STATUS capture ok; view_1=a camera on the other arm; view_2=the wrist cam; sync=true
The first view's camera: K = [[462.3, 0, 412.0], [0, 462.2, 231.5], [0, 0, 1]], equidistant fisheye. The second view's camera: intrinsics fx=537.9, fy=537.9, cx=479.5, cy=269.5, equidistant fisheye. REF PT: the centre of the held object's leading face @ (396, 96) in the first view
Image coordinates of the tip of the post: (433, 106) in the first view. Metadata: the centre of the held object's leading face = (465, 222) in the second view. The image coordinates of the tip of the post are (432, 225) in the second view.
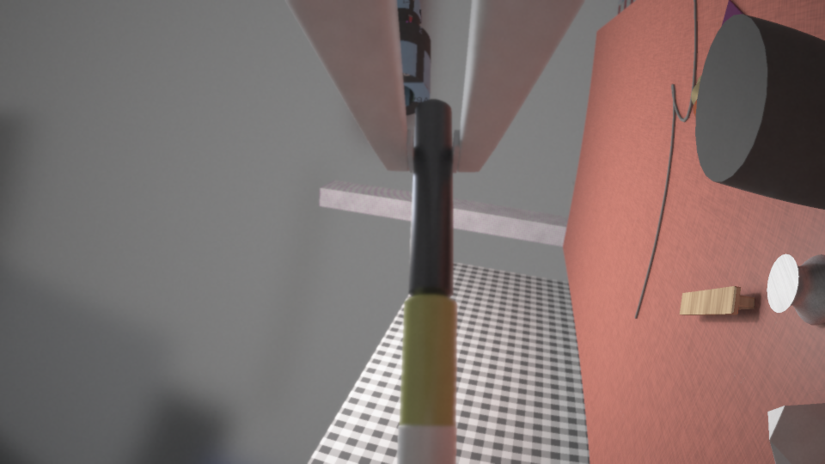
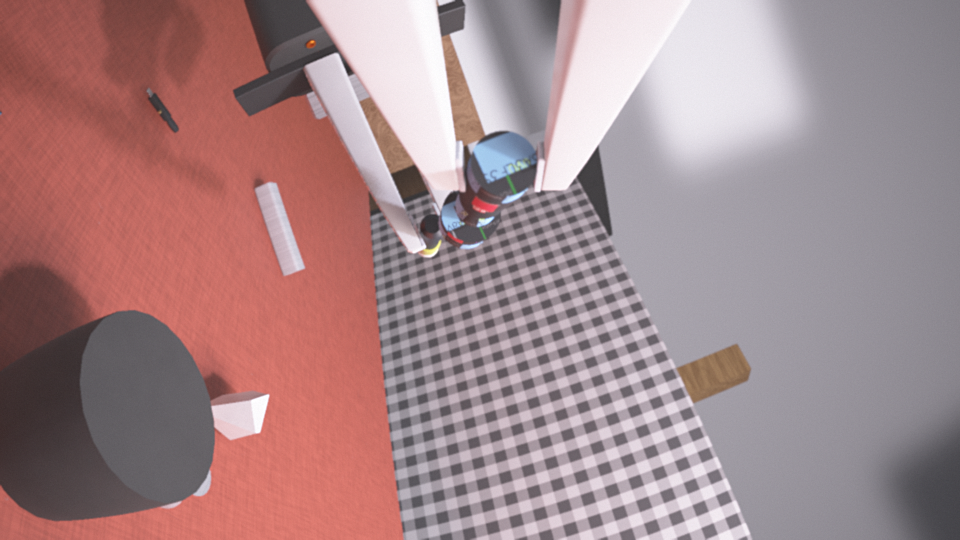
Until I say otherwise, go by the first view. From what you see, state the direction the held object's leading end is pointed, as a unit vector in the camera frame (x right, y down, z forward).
[-0.04, 0.91, -0.42]
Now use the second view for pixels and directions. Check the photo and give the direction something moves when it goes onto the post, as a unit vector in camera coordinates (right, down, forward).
[-0.12, 0.04, 0.99]
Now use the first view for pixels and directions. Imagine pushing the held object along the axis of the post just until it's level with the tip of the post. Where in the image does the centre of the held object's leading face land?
(395, 115)
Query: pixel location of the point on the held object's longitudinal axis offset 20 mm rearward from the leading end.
(399, 52)
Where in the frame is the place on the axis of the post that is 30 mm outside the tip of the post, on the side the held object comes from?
(434, 38)
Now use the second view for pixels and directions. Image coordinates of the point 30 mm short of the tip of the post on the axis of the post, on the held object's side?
(435, 214)
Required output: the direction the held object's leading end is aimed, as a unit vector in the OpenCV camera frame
[-0.12, 0.05, 0.99]
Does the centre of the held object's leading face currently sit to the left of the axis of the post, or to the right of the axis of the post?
right
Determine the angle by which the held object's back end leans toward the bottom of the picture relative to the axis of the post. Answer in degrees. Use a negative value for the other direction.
0
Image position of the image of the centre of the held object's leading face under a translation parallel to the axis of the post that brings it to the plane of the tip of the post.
(463, 225)
